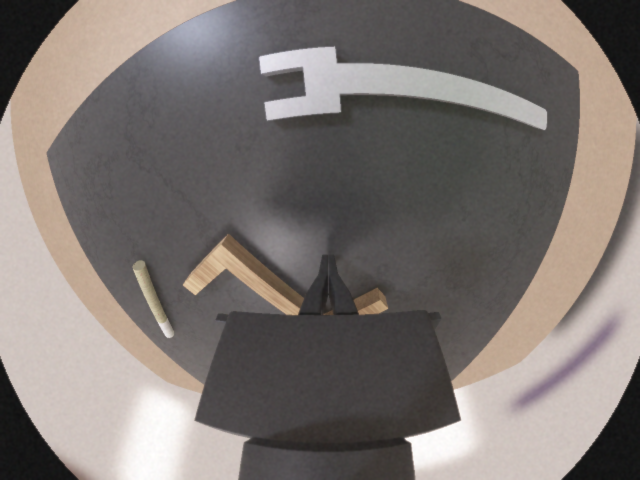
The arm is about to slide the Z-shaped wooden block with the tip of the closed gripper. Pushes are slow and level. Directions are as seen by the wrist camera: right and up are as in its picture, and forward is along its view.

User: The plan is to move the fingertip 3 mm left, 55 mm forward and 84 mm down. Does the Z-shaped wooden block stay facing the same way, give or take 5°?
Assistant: No
